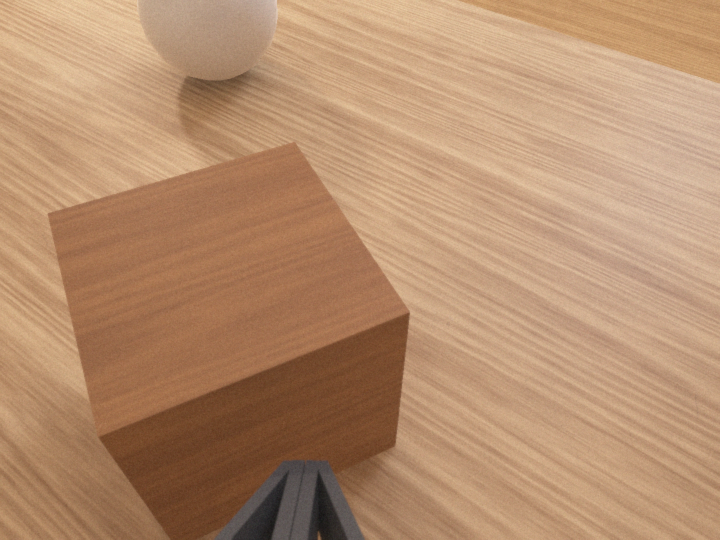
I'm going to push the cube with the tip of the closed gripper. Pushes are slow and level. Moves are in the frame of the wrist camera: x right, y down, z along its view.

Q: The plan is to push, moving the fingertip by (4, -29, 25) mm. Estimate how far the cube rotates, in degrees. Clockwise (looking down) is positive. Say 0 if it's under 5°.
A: -22
